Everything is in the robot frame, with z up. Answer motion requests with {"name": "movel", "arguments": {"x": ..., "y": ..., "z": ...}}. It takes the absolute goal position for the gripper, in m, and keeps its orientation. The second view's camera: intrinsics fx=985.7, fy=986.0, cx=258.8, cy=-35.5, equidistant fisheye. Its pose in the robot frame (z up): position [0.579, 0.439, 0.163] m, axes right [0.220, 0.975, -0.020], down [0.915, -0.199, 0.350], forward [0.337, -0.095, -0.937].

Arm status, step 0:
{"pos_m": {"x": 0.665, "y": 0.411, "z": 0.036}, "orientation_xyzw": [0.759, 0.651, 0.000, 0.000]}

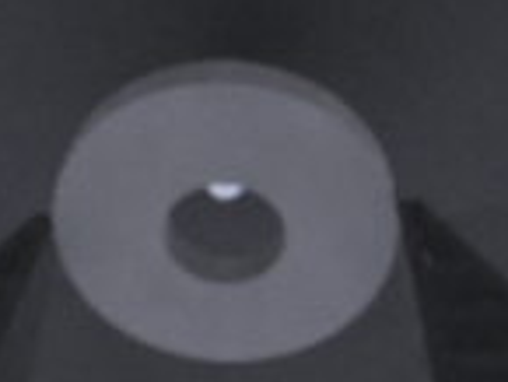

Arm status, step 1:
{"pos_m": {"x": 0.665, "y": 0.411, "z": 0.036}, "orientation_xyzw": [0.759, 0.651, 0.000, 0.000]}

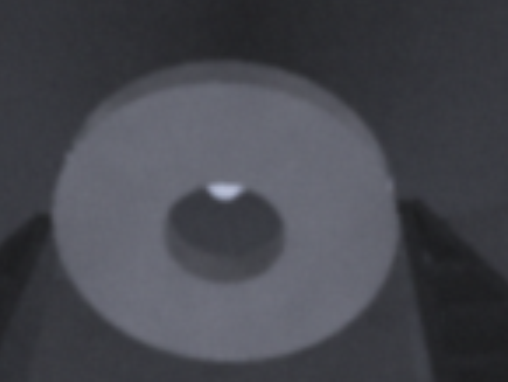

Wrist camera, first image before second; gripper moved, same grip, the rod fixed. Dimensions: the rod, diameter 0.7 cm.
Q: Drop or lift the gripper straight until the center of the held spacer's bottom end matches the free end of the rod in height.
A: {"name": "movel", "arguments": {"x": 0.665, "y": 0.411, "z": 0.034}}
